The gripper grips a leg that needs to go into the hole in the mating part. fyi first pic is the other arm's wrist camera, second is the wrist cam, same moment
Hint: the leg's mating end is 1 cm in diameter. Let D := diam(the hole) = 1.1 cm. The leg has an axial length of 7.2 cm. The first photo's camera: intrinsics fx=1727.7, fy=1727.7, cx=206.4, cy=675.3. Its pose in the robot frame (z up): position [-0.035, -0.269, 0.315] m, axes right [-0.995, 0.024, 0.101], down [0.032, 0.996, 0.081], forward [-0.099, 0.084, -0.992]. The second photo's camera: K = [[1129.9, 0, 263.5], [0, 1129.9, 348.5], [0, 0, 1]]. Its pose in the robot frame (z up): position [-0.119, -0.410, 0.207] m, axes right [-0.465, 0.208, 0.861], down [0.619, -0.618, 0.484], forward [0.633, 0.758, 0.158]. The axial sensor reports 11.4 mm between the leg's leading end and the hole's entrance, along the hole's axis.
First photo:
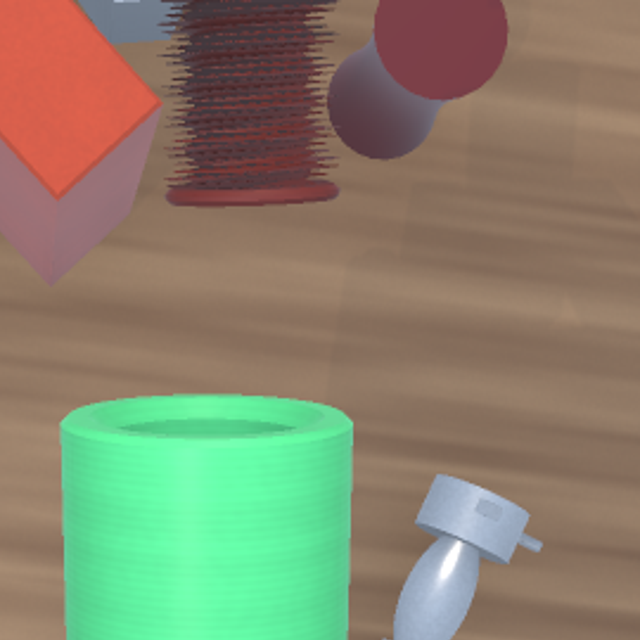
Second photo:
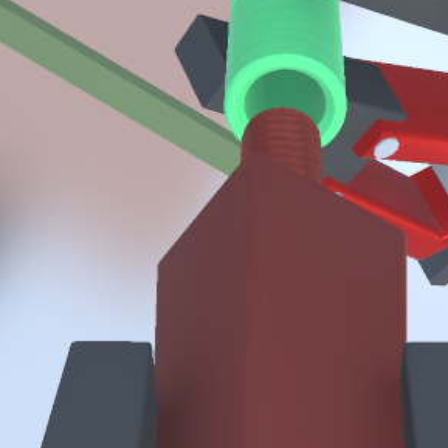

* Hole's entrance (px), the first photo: (206, 415)
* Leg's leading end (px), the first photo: (252, 201)
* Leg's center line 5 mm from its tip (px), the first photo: (249, 105)
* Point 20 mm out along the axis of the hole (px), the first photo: (206, 33)
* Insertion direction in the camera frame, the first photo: [0.00, 0.95, 0.30]
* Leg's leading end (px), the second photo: (281, 138)
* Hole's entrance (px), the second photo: (285, 109)
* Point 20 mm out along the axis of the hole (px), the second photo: (285, 202)
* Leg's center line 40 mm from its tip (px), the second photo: (278, 382)
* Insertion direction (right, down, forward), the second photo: [0.01, -0.71, 0.70]
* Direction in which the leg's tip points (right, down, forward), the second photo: [0.02, -0.74, 0.68]
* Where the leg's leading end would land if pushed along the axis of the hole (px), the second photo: (281, 87)
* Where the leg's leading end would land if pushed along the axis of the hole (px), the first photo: (250, 408)
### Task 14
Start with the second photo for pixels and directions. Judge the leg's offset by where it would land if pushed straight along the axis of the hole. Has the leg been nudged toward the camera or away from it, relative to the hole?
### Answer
Toward it
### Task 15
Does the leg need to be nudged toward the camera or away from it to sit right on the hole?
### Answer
Away from it
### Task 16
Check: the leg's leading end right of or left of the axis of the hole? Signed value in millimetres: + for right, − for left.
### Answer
-0.5
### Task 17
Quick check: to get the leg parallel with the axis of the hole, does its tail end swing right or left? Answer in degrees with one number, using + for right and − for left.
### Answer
1
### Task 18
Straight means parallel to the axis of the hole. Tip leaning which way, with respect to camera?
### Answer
Toward the camera.
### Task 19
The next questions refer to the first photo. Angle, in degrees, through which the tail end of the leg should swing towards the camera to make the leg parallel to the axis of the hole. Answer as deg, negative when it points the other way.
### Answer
-1
